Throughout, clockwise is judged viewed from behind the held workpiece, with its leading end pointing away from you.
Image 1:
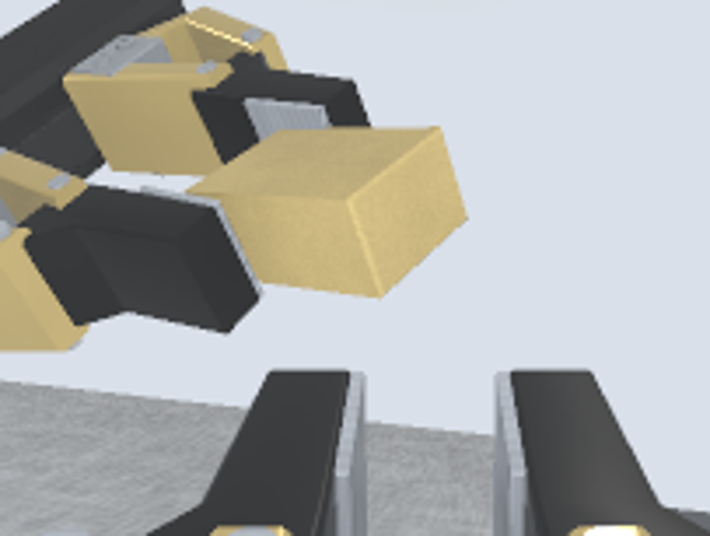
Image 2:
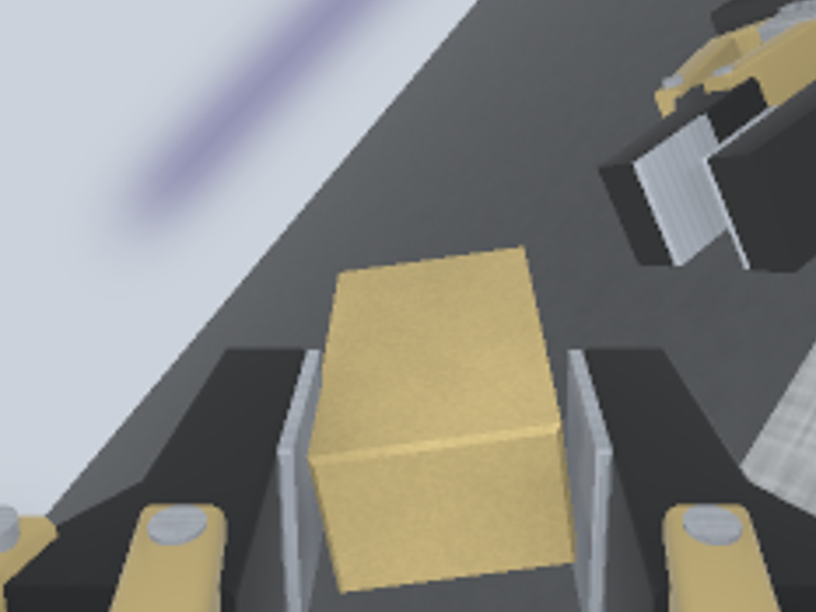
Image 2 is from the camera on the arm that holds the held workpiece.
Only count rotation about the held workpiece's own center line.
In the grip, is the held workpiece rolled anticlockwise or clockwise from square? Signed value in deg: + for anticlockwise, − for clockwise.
8
